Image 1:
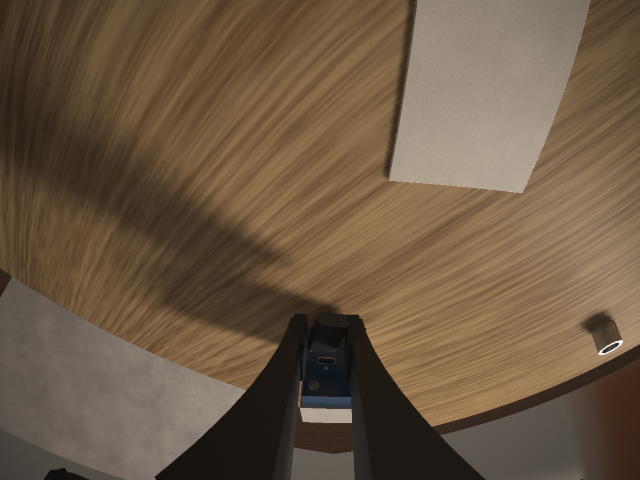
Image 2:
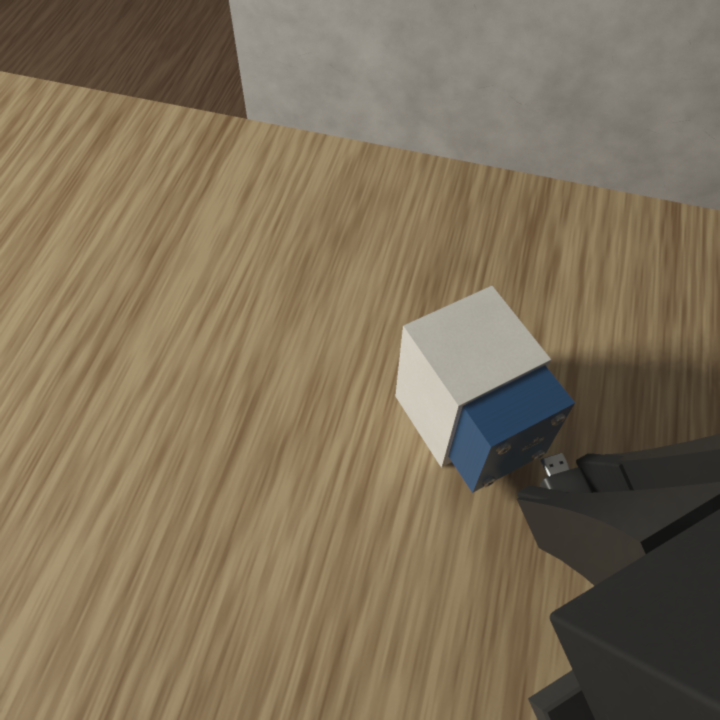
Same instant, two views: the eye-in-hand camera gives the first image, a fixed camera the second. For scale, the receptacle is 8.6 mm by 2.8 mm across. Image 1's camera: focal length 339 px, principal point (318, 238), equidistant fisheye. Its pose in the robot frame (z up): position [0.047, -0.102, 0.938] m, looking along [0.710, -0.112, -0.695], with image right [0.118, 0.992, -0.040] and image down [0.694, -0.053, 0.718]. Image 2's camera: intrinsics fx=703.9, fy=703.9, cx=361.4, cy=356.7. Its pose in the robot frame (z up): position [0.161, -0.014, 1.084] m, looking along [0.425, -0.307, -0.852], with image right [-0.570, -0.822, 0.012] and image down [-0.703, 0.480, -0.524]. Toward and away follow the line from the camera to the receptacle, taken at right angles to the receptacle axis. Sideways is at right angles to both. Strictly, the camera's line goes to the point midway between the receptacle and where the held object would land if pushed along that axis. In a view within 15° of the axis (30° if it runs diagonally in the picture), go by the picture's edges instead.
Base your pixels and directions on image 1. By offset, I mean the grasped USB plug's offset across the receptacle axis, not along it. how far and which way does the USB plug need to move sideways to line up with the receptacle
4.0 mm right
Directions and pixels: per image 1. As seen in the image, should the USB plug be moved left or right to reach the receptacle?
Right
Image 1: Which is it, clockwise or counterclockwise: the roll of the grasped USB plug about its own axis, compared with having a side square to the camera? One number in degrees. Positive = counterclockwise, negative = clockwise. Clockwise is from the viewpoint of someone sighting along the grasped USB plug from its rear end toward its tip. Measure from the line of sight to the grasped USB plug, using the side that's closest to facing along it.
21
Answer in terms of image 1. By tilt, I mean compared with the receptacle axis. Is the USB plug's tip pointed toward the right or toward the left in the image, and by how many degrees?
Toward the left, 12°
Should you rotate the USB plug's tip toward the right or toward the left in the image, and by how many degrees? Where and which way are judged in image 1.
Toward the right, 12°
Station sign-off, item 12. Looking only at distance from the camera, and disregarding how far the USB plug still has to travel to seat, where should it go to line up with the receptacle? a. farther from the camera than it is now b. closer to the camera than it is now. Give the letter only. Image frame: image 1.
b
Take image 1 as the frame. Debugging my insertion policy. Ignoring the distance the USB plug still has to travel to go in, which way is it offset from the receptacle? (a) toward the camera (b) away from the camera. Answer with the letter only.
b
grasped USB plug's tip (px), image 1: (318, 351)
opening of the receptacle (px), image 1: (326, 360)
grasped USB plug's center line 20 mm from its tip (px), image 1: (327, 333)
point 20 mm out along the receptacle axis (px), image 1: (326, 343)
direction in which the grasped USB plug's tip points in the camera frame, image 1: [-0.20, 0.68, 0.71]
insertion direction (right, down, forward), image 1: [0.01, 0.70, 0.72]
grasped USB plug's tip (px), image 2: (551, 456)
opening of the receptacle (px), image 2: (532, 444)
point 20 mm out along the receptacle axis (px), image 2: (569, 494)
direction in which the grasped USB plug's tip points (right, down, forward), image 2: [-0.29, -0.82, 0.50]
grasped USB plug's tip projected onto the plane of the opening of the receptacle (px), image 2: (540, 442)
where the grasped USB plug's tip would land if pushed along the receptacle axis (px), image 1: (318, 355)
